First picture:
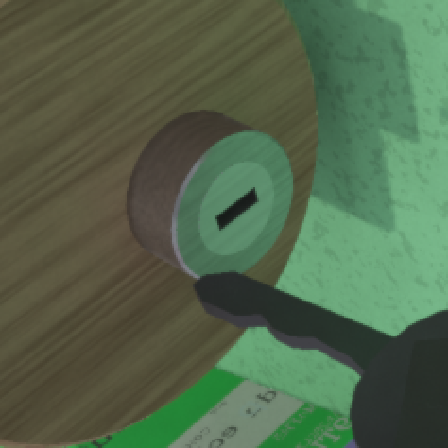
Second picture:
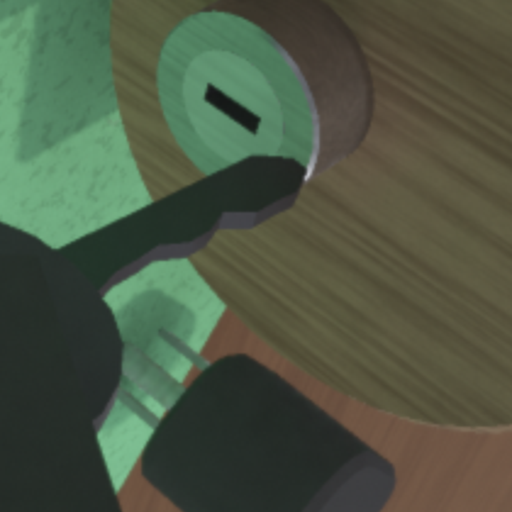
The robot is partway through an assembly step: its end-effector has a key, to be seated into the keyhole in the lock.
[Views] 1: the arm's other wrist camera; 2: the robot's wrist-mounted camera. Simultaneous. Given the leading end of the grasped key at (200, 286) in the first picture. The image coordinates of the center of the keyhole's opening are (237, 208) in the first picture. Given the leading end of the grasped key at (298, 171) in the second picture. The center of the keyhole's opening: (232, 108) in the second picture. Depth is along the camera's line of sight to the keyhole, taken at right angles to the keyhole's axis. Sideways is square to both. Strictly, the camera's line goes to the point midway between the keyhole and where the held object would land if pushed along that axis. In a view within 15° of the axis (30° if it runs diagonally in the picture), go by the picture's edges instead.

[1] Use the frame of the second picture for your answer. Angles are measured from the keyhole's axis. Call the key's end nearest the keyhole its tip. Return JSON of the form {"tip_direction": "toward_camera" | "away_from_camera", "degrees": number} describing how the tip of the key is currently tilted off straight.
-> {"tip_direction": "toward_camera", "degrees": 3}
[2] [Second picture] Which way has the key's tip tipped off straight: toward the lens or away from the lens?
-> Toward the lens, by 3°.
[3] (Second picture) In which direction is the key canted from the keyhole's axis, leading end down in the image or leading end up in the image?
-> down
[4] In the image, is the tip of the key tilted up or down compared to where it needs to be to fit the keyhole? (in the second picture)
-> down
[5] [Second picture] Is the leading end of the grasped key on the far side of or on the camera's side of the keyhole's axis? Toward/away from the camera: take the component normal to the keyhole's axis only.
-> camera's side
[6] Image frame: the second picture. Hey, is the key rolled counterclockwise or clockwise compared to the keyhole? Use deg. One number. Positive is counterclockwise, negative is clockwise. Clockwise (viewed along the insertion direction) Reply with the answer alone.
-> 0
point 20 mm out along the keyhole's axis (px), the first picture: (352, 266)
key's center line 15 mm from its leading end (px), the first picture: (295, 326)
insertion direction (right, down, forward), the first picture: [-0.78, -0.37, 0.51]
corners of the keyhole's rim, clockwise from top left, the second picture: (208, 81), (261, 117), (256, 135), (203, 99)
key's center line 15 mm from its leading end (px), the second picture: (179, 230)
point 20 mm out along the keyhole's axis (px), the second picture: (93, 191)
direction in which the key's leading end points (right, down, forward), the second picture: [0.83, -0.35, 0.44]
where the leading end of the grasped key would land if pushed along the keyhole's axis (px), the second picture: (327, 152)
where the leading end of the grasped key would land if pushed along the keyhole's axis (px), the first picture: (176, 272)
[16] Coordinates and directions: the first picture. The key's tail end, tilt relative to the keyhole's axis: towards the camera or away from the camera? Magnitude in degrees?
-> 3° away
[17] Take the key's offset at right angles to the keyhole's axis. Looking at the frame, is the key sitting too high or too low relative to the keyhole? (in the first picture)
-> Too low
